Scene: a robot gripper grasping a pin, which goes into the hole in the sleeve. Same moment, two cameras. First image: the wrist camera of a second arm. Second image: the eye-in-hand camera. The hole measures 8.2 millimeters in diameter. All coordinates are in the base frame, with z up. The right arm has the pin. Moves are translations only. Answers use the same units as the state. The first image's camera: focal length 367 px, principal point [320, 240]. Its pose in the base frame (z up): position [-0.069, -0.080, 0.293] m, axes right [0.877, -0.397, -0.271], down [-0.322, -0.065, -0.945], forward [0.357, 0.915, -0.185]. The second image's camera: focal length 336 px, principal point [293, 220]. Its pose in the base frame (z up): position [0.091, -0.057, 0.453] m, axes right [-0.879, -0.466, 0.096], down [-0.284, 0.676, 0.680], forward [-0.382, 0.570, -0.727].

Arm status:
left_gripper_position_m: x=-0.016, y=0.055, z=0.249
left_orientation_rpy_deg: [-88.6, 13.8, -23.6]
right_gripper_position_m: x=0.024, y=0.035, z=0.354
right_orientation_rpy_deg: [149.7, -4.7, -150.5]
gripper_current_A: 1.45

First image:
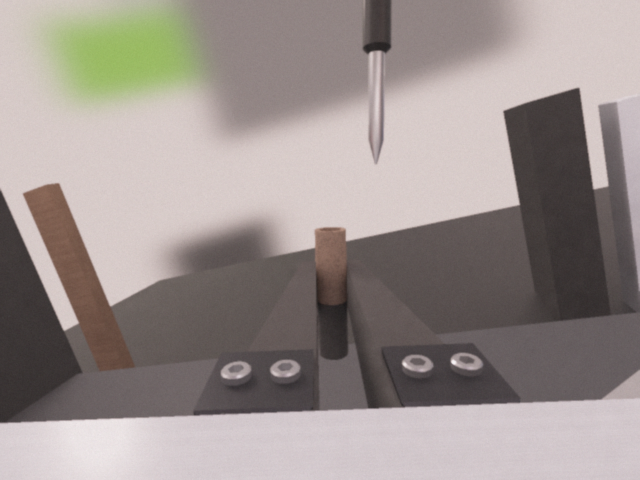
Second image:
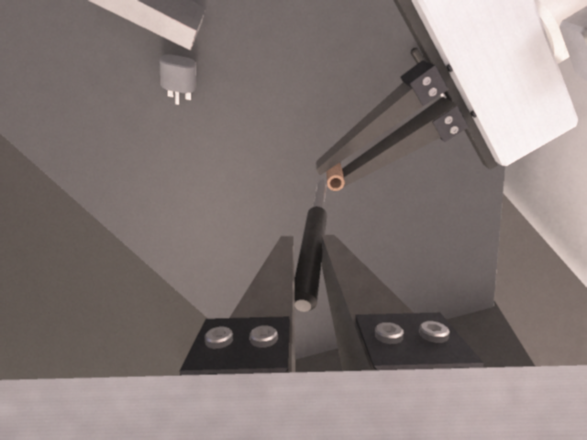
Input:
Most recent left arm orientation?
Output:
[-88.6, 13.8, -23.6]

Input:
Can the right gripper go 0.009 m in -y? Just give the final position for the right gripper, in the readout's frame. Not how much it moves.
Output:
x=0.024, y=0.026, z=0.354
